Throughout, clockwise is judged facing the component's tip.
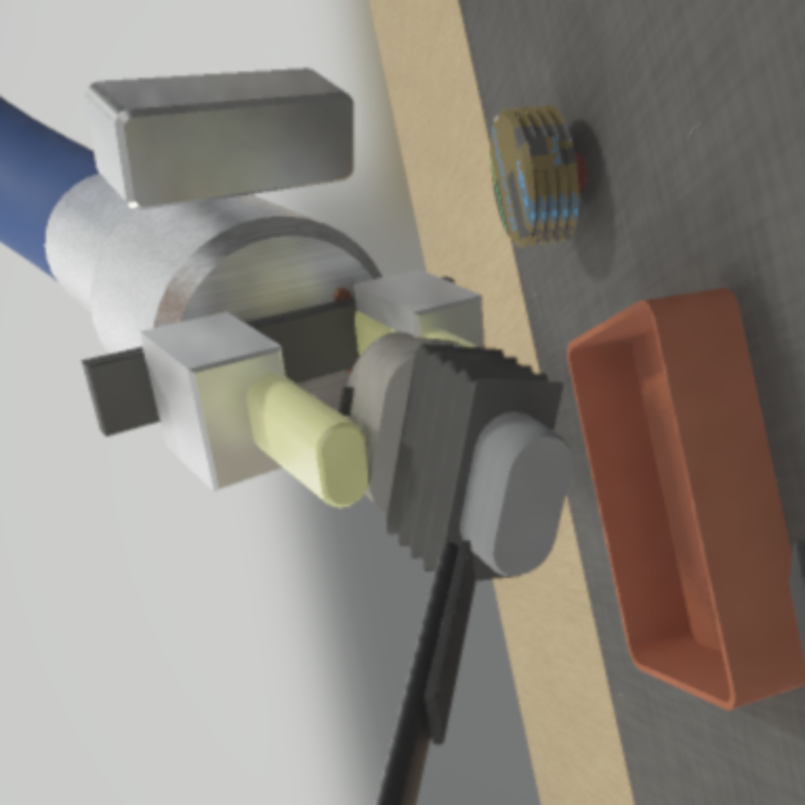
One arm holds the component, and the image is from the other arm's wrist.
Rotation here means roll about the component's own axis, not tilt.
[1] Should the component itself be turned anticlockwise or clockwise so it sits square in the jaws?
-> Anticlockwise
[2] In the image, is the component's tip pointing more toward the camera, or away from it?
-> Toward
